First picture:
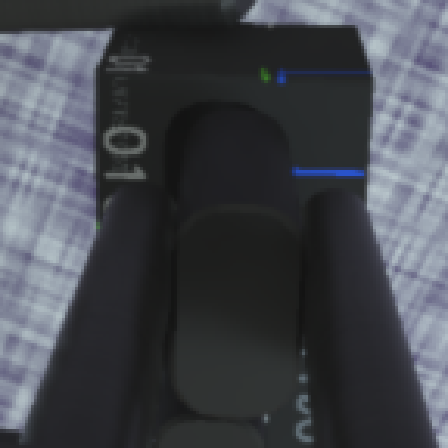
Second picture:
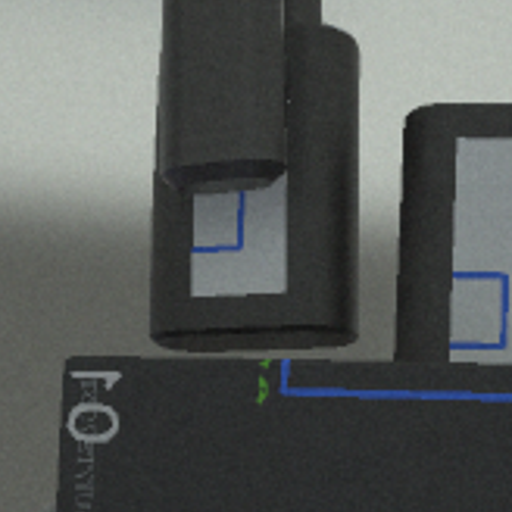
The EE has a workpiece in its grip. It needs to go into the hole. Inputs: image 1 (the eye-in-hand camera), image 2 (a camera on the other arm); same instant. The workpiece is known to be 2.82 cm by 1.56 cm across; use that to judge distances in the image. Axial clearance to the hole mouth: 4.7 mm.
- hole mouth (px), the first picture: (219, 192)
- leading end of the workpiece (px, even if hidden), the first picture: (235, 198)
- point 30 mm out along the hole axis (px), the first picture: (212, 277)
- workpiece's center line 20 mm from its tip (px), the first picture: (235, 247)
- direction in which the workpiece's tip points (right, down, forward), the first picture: [0.00, -0.27, 0.96]
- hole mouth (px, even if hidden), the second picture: (254, 375)
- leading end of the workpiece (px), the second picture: (253, 342)
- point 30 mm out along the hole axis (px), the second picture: (266, 154)
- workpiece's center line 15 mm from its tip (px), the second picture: (255, 233)
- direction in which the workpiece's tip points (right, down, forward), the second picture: [0.01, 1.00, -0.09]
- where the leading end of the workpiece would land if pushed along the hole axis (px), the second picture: (251, 377)
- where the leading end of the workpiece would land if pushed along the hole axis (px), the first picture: (235, 187)
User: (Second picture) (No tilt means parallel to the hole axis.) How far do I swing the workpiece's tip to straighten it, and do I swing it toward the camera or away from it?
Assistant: 2°, away from the camera
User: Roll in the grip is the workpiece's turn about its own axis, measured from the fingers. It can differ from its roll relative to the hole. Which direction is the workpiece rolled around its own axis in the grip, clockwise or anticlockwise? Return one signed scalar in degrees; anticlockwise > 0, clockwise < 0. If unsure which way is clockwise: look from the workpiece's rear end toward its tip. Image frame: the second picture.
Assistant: 0
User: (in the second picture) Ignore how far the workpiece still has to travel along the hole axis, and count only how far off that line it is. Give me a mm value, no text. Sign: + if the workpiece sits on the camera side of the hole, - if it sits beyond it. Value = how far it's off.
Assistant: -2.7
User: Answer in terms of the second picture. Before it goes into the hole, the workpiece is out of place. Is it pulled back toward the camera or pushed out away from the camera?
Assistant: Pushed out
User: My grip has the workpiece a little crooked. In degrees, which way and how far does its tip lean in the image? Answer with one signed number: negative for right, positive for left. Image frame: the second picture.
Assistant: -2°
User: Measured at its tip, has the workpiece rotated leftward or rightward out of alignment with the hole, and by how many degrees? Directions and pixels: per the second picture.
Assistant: Rightward, 2°
